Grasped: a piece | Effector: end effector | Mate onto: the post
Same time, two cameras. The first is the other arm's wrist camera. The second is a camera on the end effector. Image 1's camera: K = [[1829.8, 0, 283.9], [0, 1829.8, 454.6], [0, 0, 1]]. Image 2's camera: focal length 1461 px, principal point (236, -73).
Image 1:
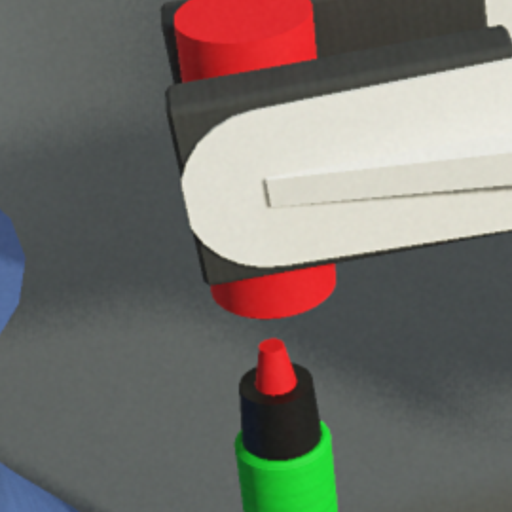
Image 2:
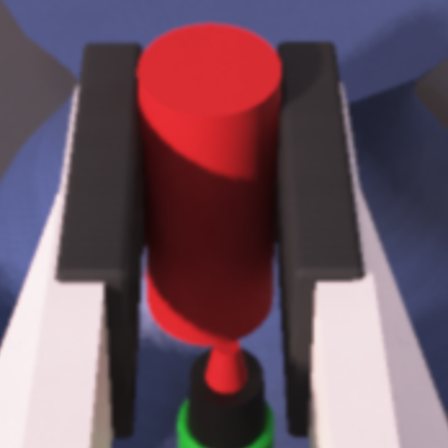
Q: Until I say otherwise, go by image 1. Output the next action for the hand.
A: Shift the piece 0.10 cm left and 0.18 cm to the far side. Then slide it straight on.
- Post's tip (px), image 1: (271, 345)
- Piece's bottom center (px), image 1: (273, 285)
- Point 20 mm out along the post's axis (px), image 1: (253, 188)
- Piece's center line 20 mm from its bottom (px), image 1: (254, 119)
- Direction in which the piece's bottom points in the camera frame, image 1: [0.09, 0.79, 0.61]
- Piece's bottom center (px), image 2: (210, 296)
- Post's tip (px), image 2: (227, 345)
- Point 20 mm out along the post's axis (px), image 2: (228, 215)
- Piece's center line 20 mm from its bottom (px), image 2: (209, 158)
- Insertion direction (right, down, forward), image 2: [-0.01, 0.83, 0.56]
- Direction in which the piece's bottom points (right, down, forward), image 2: [-0.01, 0.83, 0.56]
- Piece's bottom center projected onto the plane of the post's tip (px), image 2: (210, 352)
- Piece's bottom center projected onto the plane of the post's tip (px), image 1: (281, 354)
